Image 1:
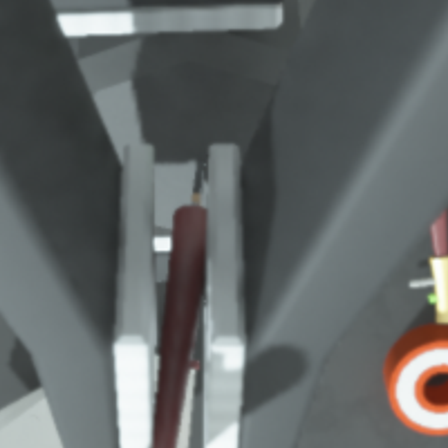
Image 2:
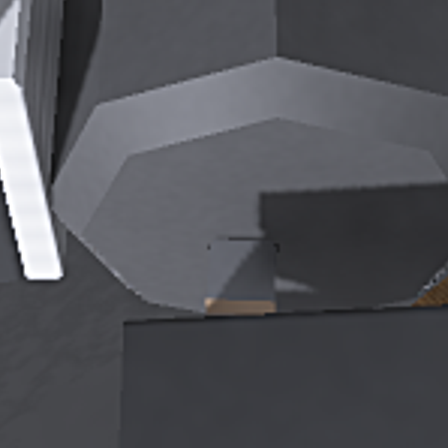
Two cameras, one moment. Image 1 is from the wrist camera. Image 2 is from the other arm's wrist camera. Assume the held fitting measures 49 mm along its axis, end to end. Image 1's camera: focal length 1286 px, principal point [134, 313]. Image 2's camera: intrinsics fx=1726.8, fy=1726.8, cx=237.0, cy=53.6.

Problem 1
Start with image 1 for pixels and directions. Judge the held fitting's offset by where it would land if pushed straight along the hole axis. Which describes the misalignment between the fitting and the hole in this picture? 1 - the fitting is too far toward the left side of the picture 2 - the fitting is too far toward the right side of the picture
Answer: 1
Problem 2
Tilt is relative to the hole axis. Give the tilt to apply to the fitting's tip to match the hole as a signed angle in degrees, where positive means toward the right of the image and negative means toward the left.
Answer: -6°
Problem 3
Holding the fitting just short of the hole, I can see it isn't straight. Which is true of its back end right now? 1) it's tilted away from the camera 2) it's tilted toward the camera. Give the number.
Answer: 1
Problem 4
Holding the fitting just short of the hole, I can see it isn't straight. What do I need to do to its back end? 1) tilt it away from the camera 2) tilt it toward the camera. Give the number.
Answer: 2
